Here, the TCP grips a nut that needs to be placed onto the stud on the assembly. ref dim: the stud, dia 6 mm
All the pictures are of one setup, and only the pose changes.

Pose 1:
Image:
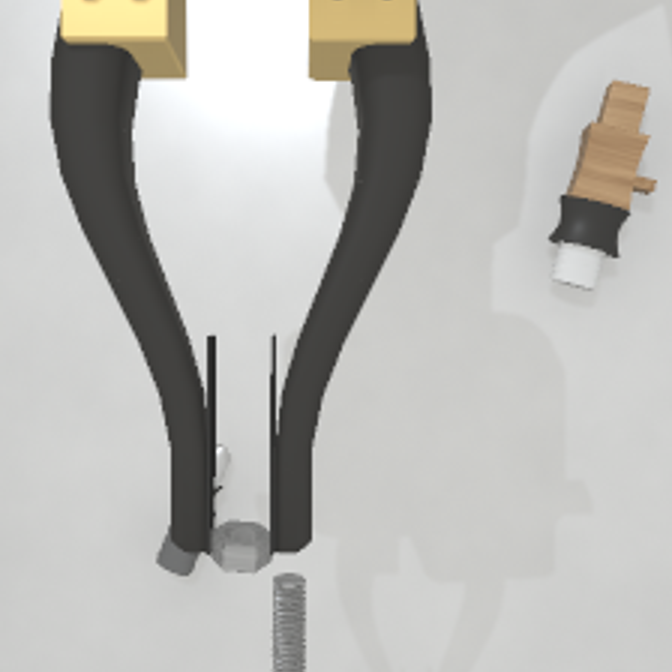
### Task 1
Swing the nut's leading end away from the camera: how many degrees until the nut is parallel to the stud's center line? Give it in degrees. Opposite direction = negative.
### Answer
-8
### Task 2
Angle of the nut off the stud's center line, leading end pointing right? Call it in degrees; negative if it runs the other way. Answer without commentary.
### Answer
-5
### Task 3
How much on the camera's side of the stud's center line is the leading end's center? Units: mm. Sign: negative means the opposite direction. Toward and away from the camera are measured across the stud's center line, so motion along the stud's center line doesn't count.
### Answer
0
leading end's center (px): [240, 560]
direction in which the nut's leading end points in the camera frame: [-0.09, 0.99, 0.14]

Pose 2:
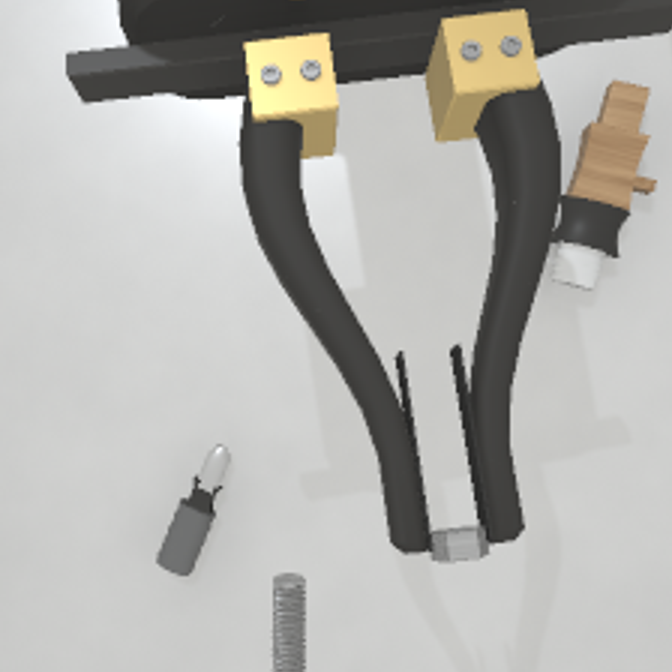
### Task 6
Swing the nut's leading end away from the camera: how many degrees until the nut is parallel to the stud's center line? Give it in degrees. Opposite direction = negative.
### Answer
+12
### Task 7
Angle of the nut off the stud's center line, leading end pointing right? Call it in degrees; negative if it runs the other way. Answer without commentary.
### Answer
+8
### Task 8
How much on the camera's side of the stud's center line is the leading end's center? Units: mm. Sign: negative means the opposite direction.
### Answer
-10
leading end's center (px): [460, 558]
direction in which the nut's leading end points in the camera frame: [0.12, 0.97, -0.22]

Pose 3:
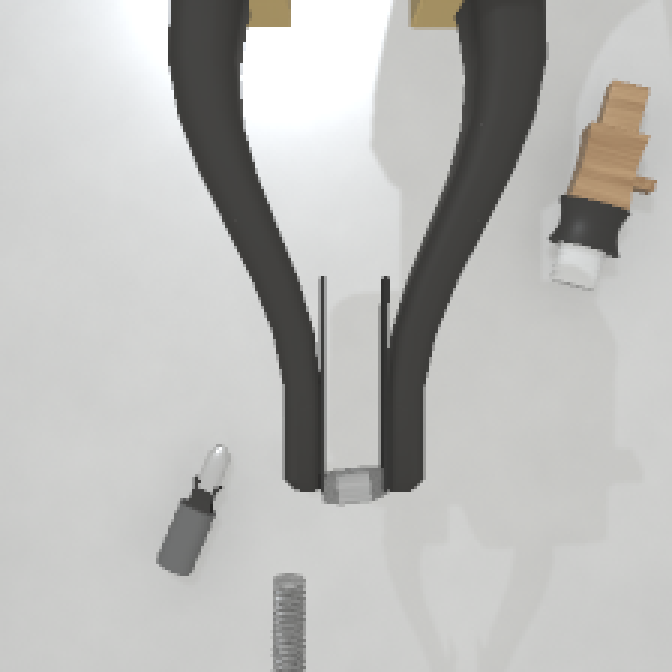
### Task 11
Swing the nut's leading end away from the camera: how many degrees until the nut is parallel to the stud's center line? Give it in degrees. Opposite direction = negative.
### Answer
+6
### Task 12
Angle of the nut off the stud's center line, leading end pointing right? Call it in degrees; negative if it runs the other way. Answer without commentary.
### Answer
+7
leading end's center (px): [354, 499]
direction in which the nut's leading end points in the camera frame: [0.11, 0.99, -0.11]

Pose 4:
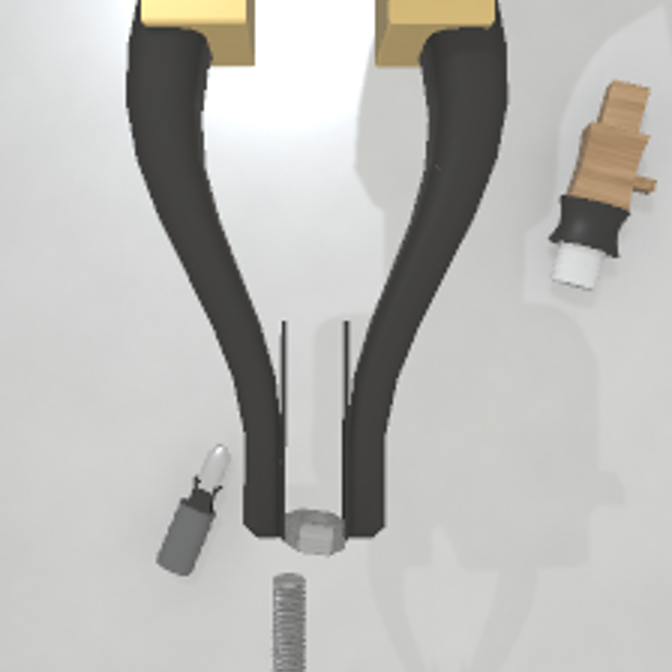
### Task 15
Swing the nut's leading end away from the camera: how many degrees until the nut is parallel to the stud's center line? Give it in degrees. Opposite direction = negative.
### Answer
0
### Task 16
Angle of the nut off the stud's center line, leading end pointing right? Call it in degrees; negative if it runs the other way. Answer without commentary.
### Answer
-7
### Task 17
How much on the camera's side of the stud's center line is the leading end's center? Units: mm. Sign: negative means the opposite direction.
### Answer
+1
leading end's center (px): [313, 546]
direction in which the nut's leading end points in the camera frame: [-0.13, 0.99, 0.00]

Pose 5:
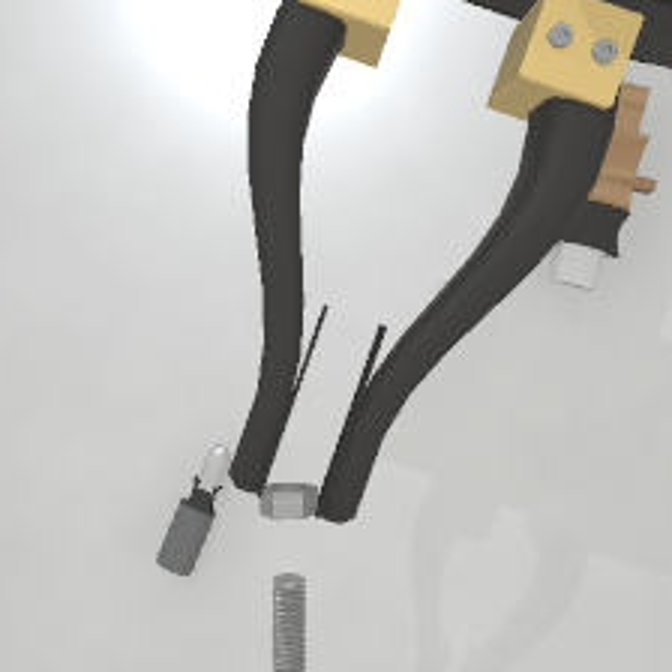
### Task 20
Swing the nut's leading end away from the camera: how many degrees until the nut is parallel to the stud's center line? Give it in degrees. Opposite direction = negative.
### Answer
+3
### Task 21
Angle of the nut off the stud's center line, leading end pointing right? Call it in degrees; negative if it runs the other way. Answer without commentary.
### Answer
+1
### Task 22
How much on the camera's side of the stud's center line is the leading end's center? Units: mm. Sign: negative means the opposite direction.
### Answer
-8
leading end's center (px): [288, 514]
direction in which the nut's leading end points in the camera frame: [0.02, 1.00, -0.05]

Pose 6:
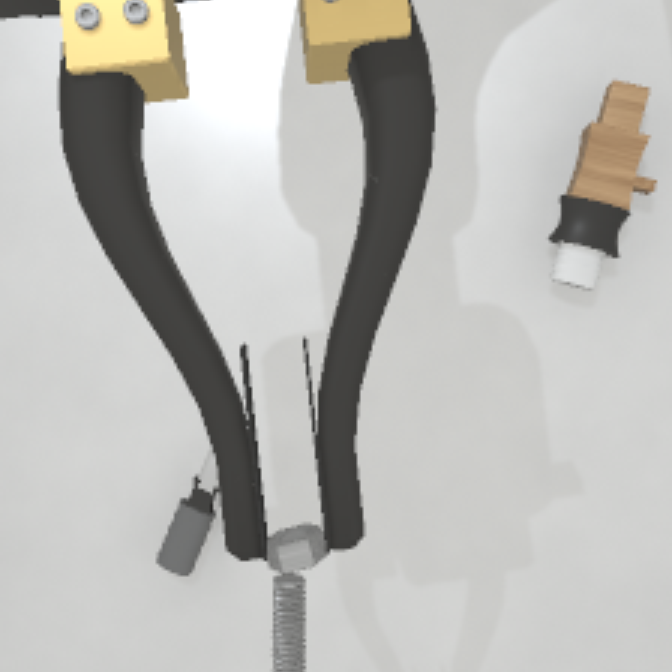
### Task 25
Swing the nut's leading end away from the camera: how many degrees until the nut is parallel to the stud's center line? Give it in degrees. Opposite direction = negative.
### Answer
0
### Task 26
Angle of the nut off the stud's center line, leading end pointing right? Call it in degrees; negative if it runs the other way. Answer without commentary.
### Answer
+15
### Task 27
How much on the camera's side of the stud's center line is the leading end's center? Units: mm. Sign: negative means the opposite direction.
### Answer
-1
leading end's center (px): [299, 562]
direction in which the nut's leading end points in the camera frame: [0.26, 0.97, 0.00]

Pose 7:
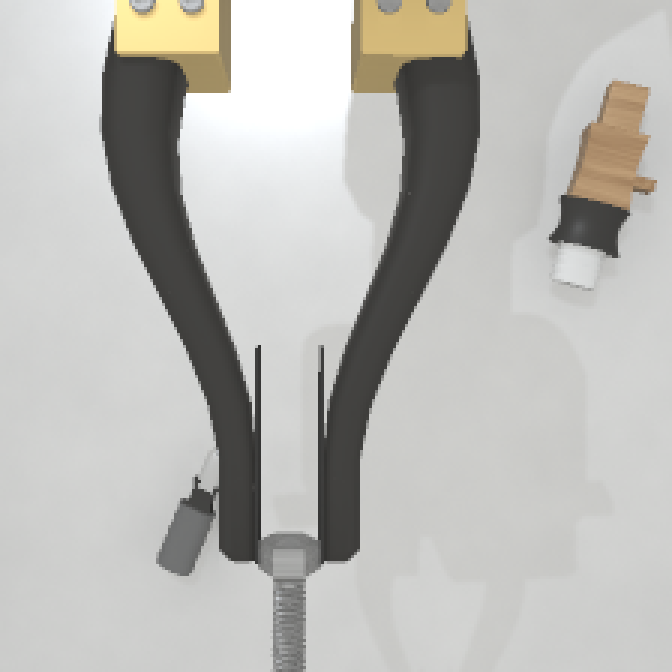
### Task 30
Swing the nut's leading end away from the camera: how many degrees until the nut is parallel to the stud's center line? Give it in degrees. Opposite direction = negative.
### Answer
0
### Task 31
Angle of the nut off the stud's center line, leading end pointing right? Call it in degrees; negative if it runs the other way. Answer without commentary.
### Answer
0
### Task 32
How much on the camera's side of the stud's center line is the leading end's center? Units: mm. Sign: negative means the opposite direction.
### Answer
0
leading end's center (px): [289, 569]
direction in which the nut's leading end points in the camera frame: [0.00, 1.00, 0.00]
